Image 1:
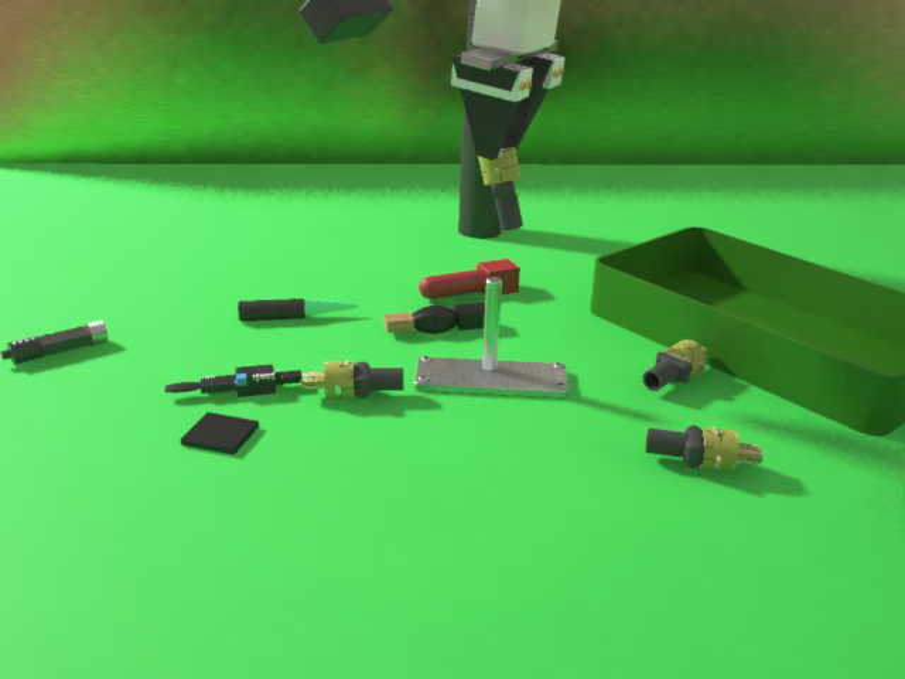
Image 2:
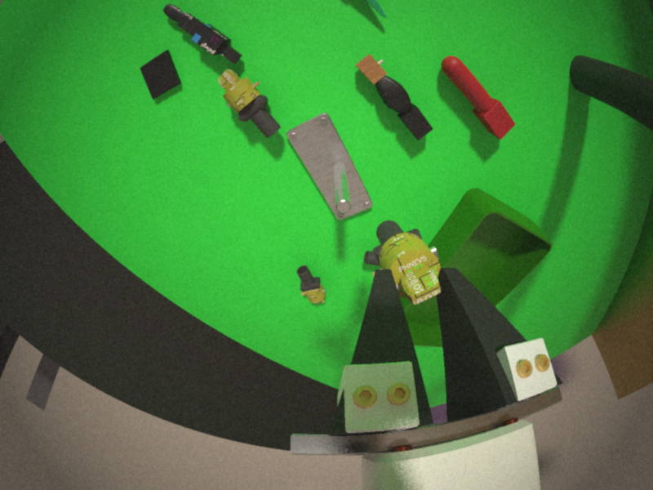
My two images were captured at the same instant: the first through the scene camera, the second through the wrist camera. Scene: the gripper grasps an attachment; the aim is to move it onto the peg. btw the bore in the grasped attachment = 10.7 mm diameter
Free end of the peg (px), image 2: (343, 207)
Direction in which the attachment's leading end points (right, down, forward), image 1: [0.22, 0.93, 0.29]
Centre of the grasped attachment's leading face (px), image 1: (512, 227)
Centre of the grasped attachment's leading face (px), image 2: (388, 231)

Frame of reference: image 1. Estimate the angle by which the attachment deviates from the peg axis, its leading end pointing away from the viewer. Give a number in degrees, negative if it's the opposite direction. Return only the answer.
-8
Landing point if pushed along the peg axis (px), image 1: (509, 267)

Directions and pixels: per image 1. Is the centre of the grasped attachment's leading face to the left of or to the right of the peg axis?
Right

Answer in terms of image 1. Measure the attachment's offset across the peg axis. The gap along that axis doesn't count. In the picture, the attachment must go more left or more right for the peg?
More left
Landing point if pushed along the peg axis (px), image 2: (380, 206)

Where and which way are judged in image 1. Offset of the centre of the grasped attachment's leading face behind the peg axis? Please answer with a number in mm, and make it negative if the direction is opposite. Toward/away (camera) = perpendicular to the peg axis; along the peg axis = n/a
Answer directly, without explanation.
22.7

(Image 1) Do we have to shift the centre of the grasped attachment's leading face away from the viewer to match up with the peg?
No
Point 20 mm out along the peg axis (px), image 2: (345, 225)
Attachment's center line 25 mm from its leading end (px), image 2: (399, 250)
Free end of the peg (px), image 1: (494, 279)
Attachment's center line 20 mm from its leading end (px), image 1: (506, 197)

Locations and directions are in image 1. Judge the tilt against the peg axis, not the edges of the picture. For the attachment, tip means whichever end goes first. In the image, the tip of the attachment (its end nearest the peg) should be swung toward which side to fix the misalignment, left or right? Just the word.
left
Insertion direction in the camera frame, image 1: [-0.03, 0.90, 0.44]
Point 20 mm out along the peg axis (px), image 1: (495, 249)
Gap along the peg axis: 27.1 mm
